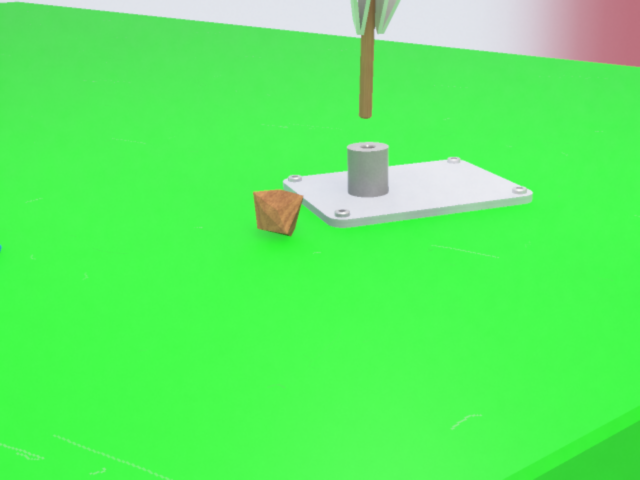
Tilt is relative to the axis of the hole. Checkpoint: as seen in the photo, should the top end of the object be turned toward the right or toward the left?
left
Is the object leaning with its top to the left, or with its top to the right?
Top to the right
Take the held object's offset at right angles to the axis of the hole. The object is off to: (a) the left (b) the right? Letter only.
a
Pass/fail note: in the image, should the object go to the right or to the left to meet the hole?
To the right
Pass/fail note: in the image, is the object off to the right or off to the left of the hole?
Off to the left
